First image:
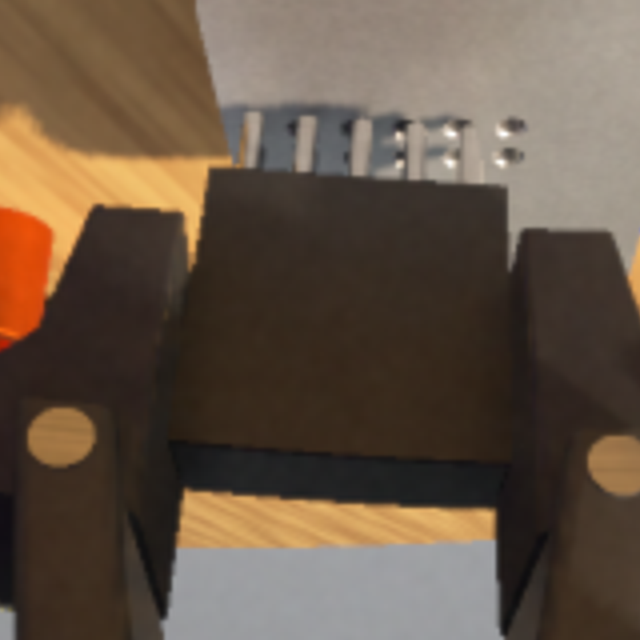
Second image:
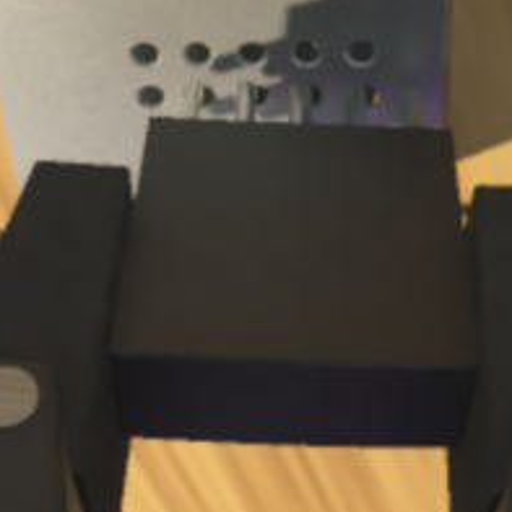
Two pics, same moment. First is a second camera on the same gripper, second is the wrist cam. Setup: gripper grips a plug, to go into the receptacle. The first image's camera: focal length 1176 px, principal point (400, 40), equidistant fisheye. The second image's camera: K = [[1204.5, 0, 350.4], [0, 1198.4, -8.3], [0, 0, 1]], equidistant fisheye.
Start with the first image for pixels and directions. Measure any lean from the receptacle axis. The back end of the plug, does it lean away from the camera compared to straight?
No

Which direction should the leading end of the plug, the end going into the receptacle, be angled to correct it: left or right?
left

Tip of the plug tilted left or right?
Right

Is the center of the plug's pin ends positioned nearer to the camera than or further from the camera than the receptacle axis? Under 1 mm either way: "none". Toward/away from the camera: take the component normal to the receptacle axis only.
Nearer

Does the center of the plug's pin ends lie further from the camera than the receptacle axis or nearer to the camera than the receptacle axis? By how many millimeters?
Nearer, 3 mm

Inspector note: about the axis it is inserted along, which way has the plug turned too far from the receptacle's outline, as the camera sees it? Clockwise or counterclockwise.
clockwise
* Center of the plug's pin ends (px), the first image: (361, 141)
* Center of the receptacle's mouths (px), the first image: (406, 143)
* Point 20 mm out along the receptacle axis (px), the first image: (406, 327)
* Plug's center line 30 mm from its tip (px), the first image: (340, 433)
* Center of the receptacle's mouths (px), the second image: (254, 76)
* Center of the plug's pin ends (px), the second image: (299, 111)
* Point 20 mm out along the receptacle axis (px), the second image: (235, 220)
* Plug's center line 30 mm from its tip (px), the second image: (293, 362)
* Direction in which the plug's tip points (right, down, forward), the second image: [-0.02, -0.57, 0.82]
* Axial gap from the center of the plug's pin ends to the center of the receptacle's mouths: 2 mm
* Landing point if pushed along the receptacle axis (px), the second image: (300, 100)
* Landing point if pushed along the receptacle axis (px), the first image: (361, 126)
